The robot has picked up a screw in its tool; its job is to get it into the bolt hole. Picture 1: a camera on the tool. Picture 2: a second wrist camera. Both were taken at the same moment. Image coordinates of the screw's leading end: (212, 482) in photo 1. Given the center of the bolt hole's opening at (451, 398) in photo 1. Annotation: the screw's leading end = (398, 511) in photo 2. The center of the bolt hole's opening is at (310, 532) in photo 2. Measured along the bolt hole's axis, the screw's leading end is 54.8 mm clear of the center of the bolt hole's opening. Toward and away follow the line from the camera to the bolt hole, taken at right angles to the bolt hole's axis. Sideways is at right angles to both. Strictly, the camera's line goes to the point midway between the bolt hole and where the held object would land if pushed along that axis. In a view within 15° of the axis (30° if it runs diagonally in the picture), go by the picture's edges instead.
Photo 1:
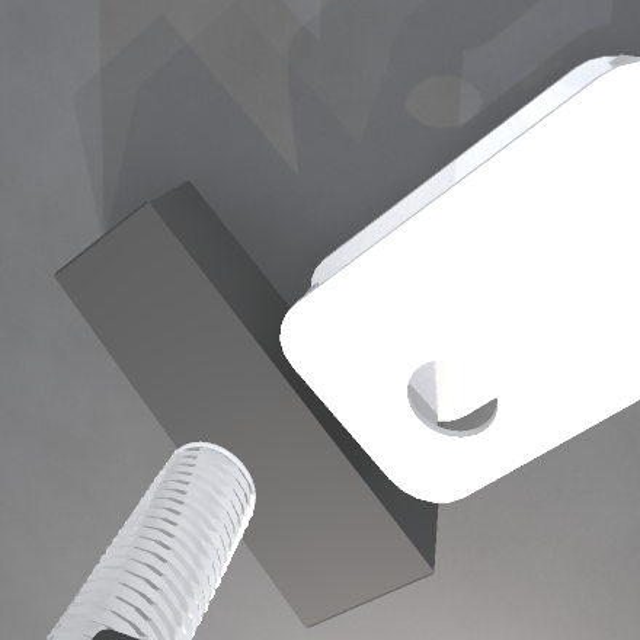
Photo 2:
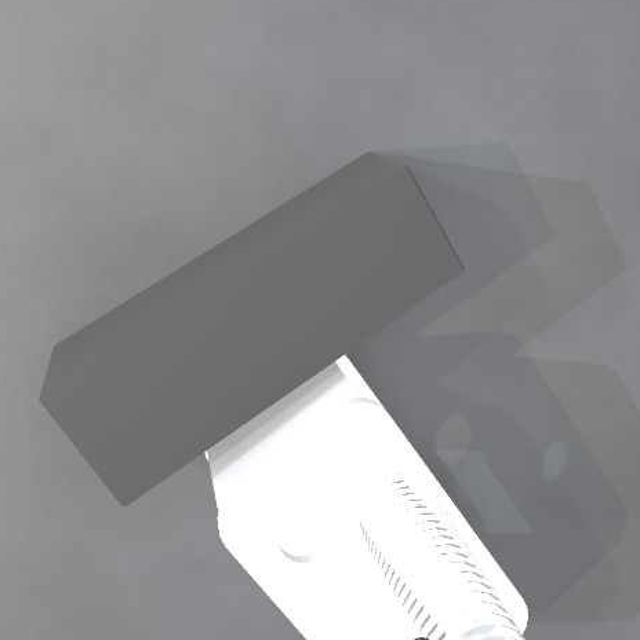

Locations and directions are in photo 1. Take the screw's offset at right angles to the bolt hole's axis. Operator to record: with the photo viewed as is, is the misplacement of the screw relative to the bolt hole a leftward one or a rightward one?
Leftward
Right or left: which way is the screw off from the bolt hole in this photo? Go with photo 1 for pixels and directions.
It's off to the left.
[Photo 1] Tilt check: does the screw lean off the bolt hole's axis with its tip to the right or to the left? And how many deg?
1 degree right
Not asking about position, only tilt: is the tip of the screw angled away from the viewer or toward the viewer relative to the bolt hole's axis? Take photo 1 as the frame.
toward
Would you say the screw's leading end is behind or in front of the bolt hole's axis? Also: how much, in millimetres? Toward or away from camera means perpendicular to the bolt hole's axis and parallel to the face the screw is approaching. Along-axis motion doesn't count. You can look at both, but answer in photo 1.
9 mm behind
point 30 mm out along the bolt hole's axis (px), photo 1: (448, 462)
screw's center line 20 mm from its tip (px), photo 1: (171, 551)
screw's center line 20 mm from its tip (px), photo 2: (426, 569)
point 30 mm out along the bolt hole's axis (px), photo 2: (338, 606)
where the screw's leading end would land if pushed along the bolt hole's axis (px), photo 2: (331, 398)
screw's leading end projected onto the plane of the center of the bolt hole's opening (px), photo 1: (275, 371)
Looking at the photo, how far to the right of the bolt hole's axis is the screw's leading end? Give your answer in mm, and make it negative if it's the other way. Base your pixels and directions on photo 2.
19
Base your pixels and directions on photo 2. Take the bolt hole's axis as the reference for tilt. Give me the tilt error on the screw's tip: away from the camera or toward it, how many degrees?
Away from the camera, 5°
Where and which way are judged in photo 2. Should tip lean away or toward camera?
toward
